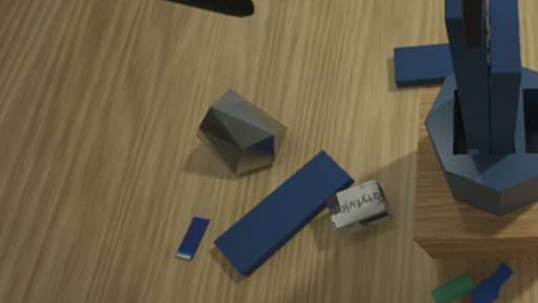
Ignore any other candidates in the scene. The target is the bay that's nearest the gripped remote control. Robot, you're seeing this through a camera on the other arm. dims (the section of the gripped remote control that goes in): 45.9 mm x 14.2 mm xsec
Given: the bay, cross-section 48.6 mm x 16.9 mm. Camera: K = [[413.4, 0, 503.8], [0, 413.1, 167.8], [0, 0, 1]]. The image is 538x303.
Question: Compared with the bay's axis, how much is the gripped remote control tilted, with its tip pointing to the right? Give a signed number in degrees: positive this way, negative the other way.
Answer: 0

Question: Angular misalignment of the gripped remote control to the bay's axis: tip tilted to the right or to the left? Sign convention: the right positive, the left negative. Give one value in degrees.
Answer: 0

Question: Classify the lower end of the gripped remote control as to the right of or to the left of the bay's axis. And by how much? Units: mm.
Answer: 8.8 mm right

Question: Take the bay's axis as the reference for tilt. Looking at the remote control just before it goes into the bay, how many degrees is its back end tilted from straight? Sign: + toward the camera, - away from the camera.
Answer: +3°

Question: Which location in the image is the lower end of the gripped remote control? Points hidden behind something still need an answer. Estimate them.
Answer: (478, 117)

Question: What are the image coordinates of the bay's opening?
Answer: (465, 121)

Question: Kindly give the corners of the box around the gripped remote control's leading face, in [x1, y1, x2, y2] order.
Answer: [468, 87, 489, 149]

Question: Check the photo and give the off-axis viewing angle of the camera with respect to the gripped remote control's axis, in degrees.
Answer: 24

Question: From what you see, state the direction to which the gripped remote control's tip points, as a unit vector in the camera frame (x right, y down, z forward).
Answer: [-0.02, 0.29, 0.96]

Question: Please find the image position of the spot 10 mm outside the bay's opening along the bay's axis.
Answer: (464, 114)

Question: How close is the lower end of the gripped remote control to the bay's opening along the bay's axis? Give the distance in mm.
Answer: 1.5 mm

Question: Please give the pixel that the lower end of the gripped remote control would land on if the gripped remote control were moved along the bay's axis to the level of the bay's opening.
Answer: (478, 118)
